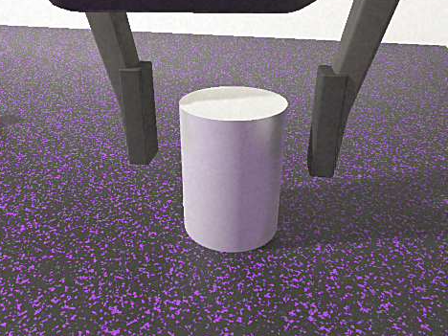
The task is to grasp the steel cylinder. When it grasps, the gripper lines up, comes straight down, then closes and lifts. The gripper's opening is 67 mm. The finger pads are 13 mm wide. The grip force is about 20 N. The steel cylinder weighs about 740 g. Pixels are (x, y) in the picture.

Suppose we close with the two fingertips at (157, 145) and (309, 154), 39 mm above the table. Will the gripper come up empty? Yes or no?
No
